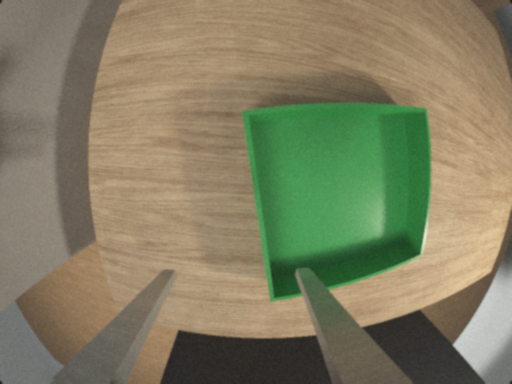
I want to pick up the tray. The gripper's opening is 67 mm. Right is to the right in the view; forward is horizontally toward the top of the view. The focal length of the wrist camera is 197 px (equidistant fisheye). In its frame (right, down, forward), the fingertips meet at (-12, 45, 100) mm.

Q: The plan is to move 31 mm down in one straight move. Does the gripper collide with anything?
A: No.

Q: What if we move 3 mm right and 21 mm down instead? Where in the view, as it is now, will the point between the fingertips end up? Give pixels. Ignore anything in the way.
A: (241, 256)

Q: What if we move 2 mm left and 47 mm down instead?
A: (235, 239)

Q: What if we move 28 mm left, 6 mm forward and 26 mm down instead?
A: (195, 244)
